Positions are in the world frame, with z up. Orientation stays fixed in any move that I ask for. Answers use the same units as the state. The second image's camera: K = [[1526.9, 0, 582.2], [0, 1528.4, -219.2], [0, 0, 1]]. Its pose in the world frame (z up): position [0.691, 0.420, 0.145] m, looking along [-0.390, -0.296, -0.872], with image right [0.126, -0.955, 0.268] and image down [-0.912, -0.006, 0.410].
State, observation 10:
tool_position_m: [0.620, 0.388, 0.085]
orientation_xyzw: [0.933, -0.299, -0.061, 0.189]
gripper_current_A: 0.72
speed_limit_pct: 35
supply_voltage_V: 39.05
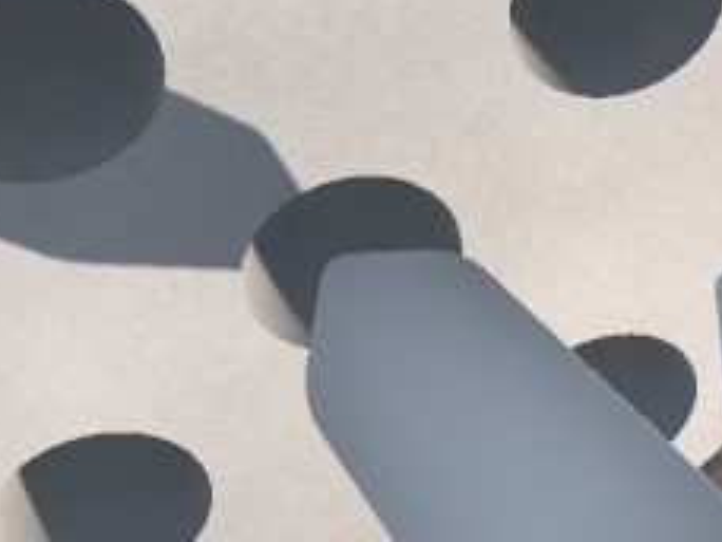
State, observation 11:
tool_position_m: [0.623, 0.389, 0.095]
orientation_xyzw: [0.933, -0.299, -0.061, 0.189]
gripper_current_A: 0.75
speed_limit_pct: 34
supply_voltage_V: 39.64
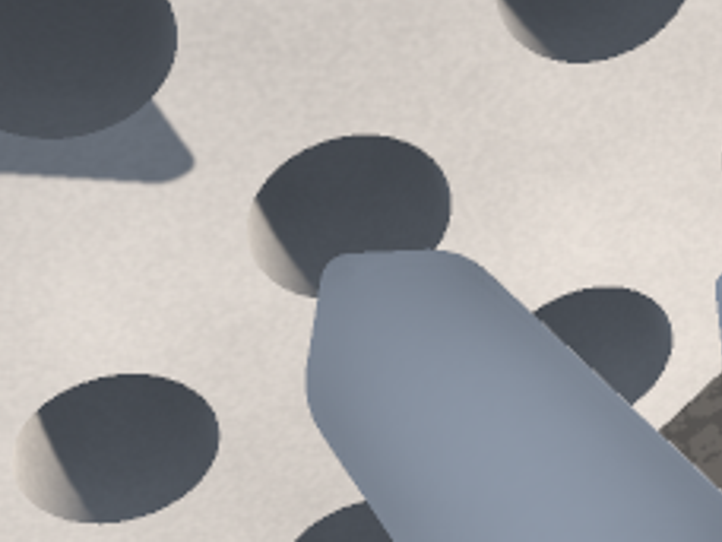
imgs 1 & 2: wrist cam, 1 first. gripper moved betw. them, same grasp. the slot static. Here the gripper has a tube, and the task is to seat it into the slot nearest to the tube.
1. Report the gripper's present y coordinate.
0.389 m
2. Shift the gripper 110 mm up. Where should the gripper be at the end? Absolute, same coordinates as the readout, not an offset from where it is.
[0.623, 0.389, 0.205]
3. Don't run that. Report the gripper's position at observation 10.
[0.620, 0.388, 0.085]
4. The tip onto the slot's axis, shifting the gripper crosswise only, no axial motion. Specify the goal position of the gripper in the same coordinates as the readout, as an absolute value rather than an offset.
[0.619, 0.387, 0.095]
